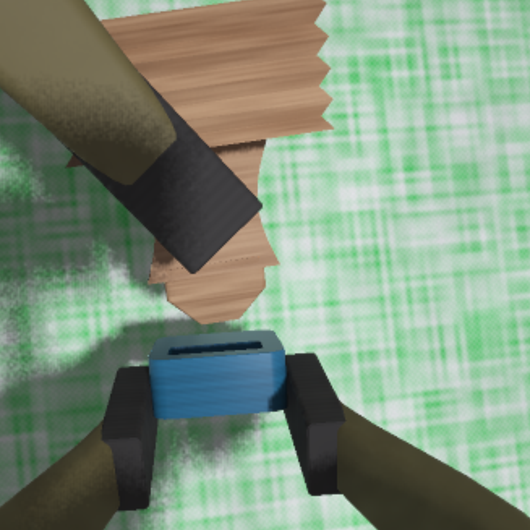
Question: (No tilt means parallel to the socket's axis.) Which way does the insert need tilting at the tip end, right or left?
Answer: Left

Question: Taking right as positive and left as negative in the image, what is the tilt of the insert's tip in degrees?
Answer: 4°

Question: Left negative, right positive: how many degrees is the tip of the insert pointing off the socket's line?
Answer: 4°

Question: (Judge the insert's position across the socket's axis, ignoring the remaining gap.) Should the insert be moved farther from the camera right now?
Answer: Yes

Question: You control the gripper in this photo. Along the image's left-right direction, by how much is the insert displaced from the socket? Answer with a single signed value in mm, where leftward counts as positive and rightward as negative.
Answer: -2 mm

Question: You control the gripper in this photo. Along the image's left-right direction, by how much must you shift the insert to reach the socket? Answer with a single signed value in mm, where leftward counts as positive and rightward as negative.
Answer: +2 mm

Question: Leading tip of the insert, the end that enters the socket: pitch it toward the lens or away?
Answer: Toward the lens

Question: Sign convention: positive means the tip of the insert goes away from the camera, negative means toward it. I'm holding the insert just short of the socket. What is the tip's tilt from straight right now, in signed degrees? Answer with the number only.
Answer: 9
